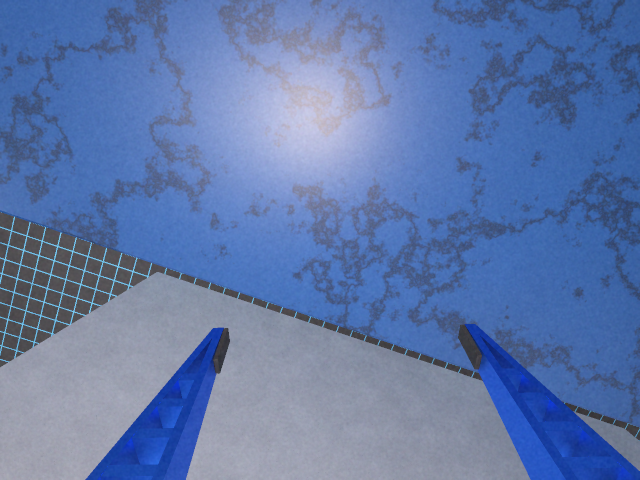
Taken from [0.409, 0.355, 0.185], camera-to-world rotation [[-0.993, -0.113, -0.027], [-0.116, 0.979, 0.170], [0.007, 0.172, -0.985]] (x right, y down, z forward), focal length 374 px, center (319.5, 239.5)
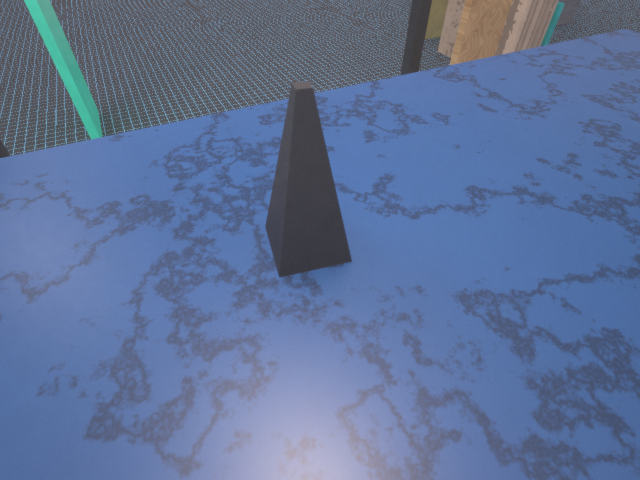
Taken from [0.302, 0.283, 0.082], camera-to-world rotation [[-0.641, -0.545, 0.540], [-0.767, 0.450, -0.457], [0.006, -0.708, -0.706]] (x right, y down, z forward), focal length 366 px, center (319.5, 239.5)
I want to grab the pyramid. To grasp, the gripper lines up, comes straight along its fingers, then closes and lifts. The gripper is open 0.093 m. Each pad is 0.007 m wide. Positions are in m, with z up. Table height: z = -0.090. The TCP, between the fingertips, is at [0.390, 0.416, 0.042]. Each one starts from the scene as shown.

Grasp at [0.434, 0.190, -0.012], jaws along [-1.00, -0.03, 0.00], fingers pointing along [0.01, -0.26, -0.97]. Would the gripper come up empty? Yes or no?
Yes

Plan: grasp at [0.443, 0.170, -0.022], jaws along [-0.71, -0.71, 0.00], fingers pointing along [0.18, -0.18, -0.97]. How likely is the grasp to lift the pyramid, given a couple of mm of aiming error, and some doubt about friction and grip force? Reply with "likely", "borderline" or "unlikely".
unlikely

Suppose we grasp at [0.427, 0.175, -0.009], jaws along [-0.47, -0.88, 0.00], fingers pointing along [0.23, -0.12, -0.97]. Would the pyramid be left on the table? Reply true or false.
false
